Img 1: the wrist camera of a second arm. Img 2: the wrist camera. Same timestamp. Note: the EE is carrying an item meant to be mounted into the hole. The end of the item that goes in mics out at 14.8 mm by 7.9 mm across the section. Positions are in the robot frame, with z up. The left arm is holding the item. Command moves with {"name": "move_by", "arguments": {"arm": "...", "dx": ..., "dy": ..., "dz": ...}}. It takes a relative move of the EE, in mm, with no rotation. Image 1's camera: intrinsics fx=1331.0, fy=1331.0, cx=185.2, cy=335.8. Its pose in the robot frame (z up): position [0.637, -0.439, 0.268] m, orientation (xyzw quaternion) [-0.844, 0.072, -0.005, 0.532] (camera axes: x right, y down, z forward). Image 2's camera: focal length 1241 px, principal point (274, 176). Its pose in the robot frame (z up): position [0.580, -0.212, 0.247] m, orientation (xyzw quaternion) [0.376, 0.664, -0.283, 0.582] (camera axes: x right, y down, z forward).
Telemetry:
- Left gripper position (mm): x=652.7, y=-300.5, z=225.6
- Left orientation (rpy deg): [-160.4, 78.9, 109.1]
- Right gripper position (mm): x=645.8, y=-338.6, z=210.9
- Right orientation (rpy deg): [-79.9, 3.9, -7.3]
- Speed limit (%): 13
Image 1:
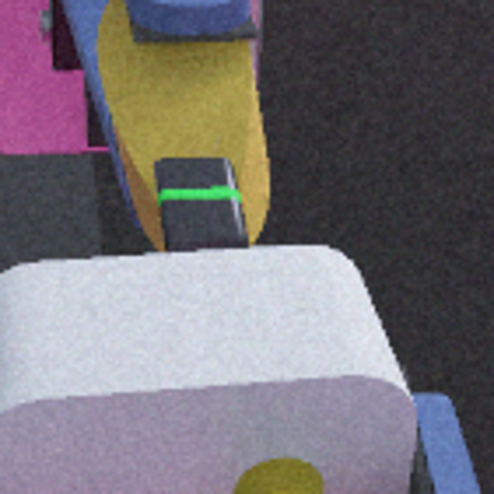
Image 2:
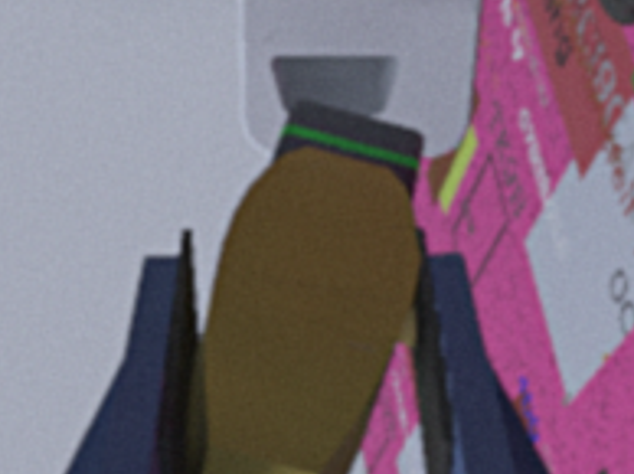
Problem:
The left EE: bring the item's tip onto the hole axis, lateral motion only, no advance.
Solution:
{"name": "move_by", "arguments": {"arm": "left", "dx": 0.5, "dy": -0.3, "dz": 1.5}}
